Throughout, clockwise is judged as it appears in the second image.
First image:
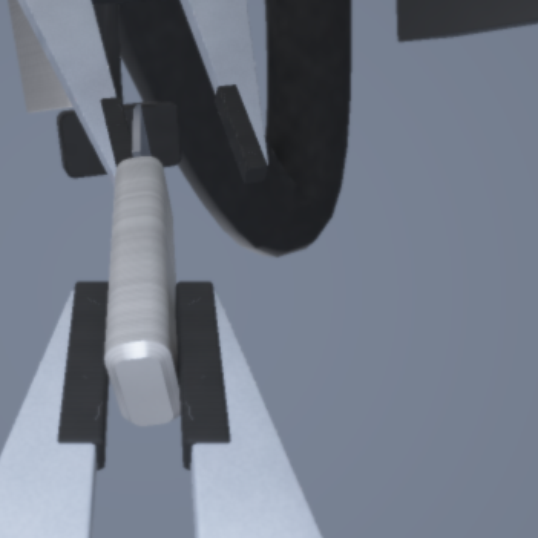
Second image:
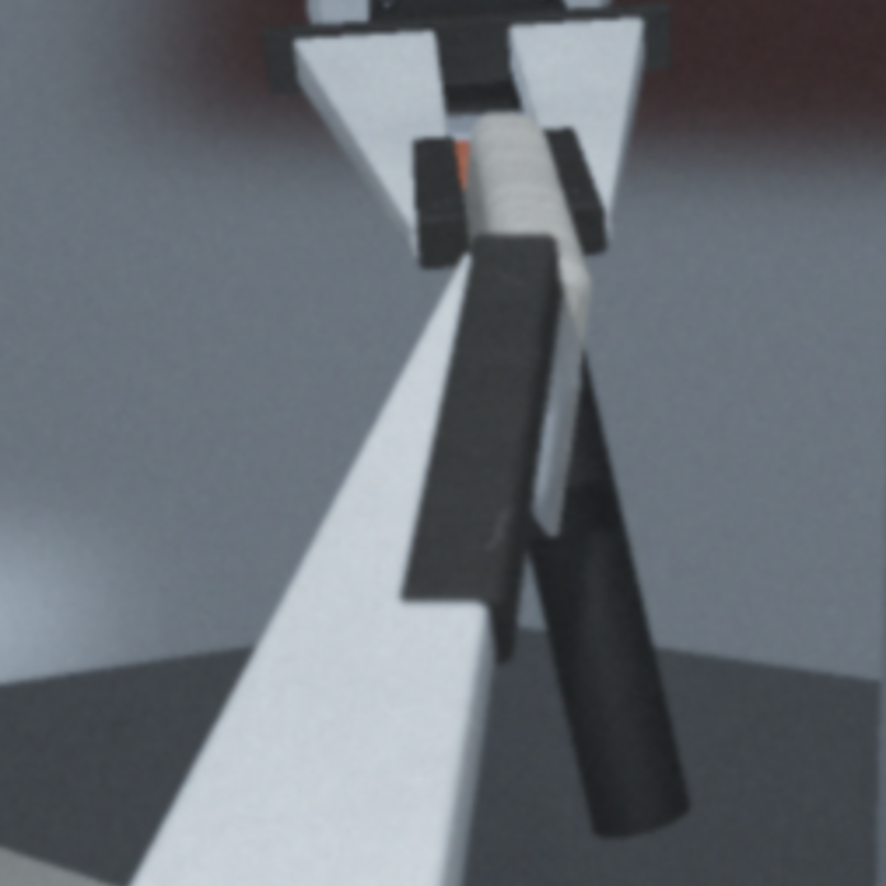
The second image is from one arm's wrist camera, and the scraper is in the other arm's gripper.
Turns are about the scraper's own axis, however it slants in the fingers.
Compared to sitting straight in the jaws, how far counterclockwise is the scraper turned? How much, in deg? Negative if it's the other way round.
-10.7
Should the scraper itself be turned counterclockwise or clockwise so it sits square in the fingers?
Counterclockwise
